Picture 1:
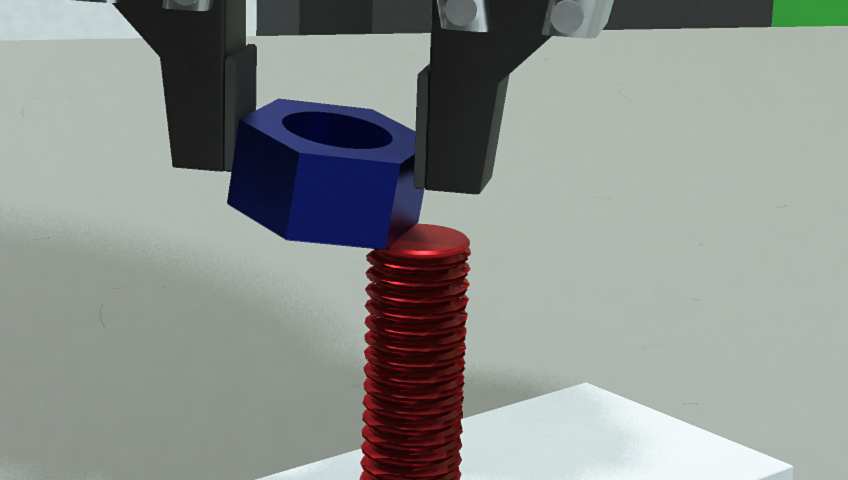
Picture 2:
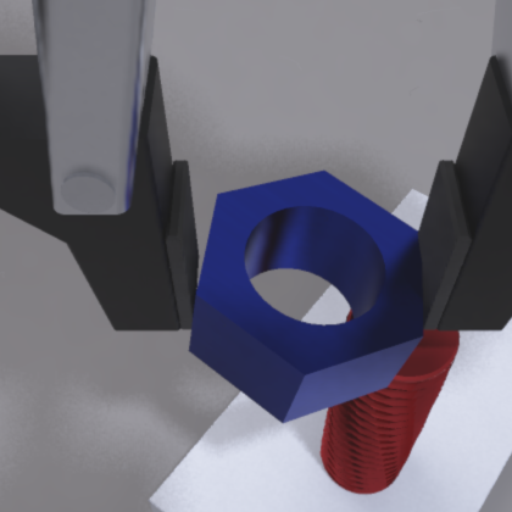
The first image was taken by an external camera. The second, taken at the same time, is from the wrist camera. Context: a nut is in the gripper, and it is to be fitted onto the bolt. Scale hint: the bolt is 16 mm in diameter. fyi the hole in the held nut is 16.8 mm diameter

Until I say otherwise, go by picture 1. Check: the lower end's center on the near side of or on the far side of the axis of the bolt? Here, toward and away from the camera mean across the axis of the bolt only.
far side
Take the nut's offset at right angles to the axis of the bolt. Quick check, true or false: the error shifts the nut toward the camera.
False
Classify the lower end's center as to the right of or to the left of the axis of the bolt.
left
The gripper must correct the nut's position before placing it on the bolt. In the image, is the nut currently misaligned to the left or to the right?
To the left
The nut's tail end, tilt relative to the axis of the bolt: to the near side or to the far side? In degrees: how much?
near side, 4°
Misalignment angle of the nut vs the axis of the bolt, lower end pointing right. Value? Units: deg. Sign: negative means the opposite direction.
-8
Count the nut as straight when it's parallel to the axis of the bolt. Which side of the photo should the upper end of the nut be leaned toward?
The left.
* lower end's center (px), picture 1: (323, 214)
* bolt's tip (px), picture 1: (419, 237)
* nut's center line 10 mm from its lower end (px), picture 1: (333, 152)
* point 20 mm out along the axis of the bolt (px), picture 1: (423, 106)
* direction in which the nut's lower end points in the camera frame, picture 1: [-0.17, 0.93, 0.34]
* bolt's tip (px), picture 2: (403, 328)
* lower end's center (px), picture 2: (293, 320)
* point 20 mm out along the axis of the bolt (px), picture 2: (434, 234)
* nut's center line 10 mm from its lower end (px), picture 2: (309, 279)
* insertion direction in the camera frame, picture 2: [0.00, 0.58, 0.82]
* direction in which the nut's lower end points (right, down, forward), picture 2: [-0.15, 0.55, 0.83]
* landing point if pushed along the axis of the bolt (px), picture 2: (293, 328)
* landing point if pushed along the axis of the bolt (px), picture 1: (323, 228)
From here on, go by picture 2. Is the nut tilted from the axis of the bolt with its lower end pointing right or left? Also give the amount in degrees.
left, 9°
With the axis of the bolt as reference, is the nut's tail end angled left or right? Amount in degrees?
right, 9°
